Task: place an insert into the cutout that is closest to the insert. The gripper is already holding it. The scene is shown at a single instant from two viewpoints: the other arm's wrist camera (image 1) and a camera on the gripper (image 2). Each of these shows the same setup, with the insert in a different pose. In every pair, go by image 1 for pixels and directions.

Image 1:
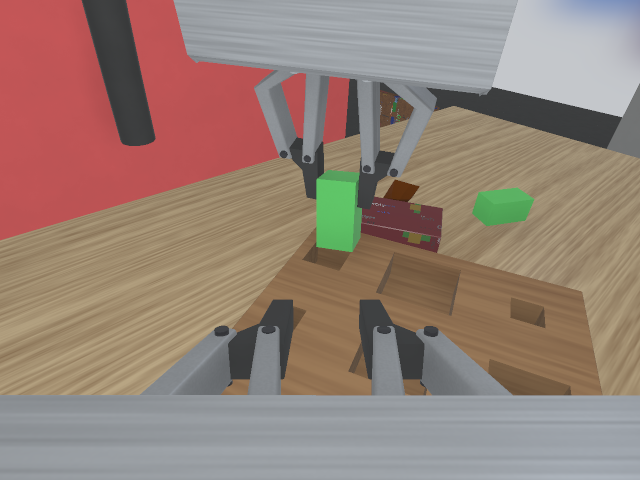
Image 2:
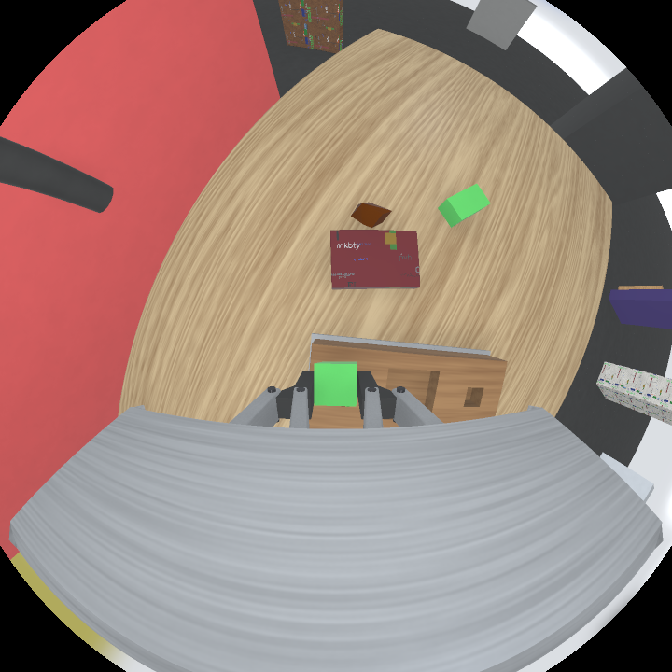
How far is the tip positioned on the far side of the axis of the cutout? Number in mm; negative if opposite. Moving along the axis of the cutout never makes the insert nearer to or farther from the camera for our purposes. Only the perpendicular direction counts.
9.8

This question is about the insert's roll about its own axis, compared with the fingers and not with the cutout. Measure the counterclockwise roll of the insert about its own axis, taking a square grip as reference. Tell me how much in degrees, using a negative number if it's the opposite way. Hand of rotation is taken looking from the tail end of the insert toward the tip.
-0.4

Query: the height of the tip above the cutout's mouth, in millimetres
3.3 mm

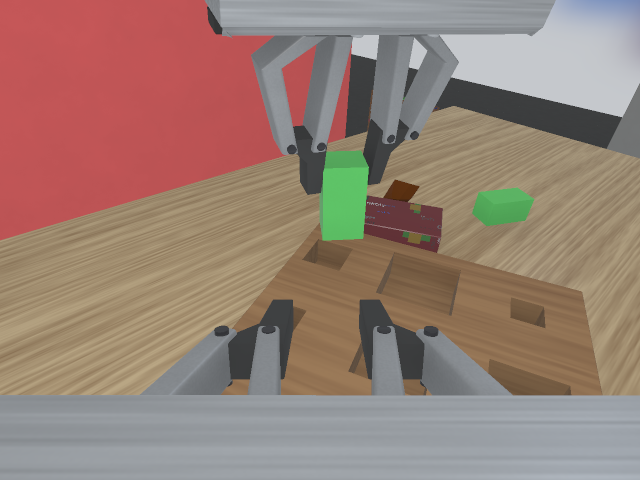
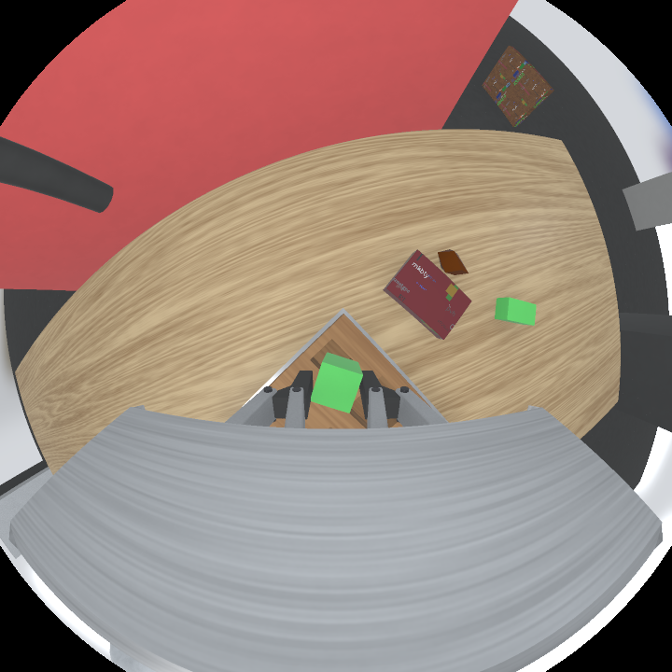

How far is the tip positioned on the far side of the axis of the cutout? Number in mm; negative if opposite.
-2.1

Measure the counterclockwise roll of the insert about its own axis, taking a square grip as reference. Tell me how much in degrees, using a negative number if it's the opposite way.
-17.9

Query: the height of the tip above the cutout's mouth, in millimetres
22.1 mm

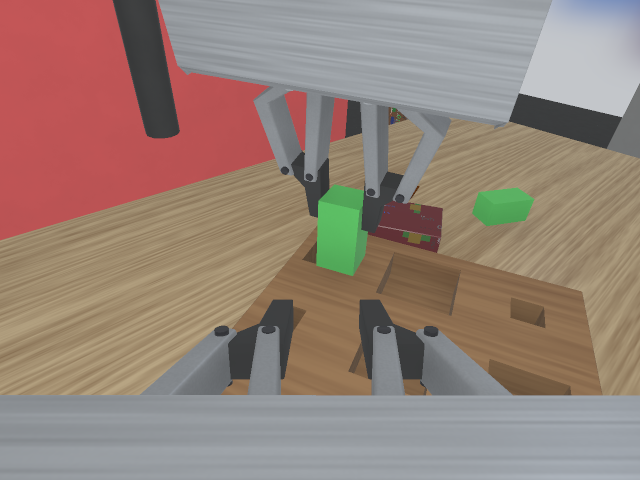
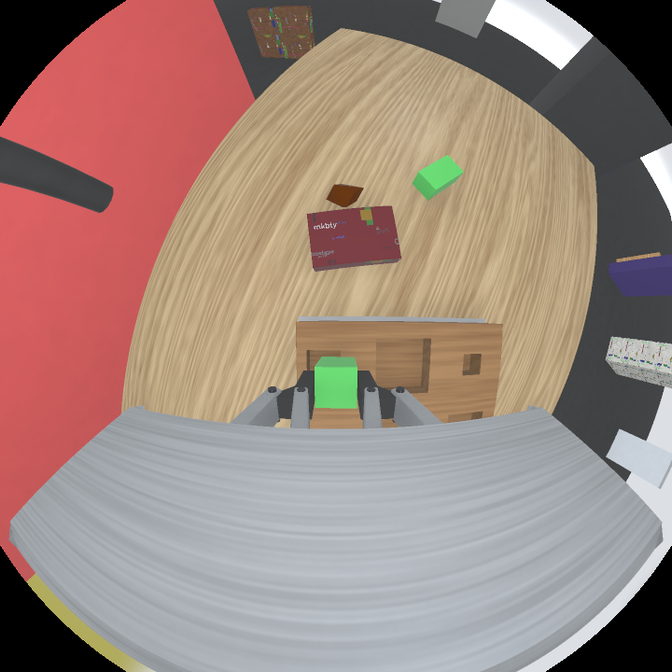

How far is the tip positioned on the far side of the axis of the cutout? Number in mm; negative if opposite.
-7.3

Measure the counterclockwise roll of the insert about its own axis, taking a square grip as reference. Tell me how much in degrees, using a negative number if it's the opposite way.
-0.1

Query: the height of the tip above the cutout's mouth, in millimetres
1.4 mm
